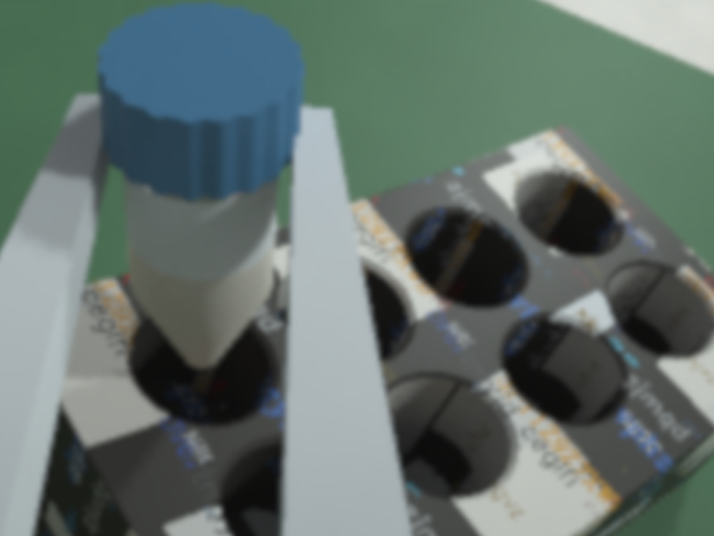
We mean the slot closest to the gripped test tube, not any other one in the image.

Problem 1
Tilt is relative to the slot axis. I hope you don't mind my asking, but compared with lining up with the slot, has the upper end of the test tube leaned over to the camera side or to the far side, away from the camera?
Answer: Far side

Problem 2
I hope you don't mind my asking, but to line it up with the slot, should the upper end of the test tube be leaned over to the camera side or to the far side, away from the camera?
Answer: Camera side

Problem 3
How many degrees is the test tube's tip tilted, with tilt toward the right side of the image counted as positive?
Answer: 14°

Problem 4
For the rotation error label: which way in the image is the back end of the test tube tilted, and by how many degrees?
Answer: Left, 14°

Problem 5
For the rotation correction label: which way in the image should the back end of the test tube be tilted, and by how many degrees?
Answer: Right, 14°
